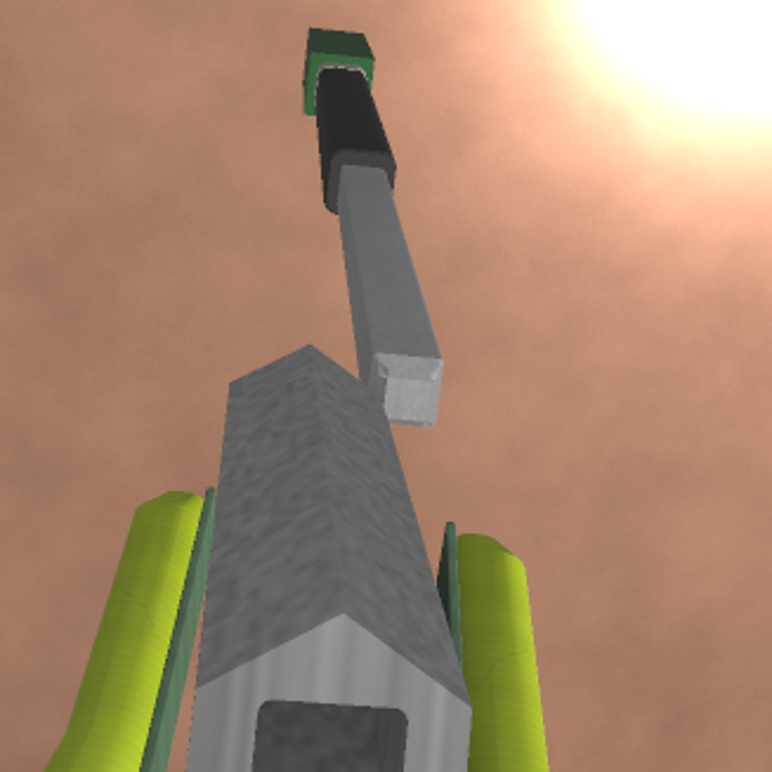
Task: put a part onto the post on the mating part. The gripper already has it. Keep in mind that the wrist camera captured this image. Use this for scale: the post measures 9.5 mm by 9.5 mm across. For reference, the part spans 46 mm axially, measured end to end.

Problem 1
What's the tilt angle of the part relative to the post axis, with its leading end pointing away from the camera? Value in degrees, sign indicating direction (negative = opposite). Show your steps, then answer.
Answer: Leading end at (300, 433)
30 mm back along its center line: (313, 609)
If it were straight, that would be at (303, 671)
The difference has a component of 55.1 px nearer to the camera
At about 10.99 px/mm, that's 55.1 / 10.99 = 5.0 mm
Its rear end leans asin(5.0 / 30) = 10° that way, so its leading end points further from the camera
=> 10
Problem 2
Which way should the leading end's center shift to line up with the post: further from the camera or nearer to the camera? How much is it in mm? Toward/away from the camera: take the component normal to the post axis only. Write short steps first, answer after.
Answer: Leading end at (300, 433), post at (406, 399)
Gap along the axis ≈ 7.5 mm
Pushed straight on, it lands at (300, 395)
Its miss has a component of 17.8 px nearer to the camera
Scale that way ≈ 7.36 px/mm
Offset = 17.8 / 7.36 = 2.4 mm
=> Further, 2.4 mm
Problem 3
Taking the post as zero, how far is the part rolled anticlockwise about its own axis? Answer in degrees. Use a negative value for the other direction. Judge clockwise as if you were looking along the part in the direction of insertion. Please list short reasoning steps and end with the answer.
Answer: Across its leading end, its midline runs from (224, 427) to (375, 440)
Matched to the post, that would run from (224, 427) to (375, 440)
So it's rolled about 0°
=> 0
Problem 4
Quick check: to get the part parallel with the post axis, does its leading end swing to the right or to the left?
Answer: Right
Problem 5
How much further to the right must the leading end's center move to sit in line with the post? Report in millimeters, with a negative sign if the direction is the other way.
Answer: 13.5
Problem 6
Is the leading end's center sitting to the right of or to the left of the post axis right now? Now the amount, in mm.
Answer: Left, 13.5 mm
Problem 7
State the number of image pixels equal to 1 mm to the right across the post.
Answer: 7.7
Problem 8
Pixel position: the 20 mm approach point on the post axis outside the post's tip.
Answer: (431, 518)
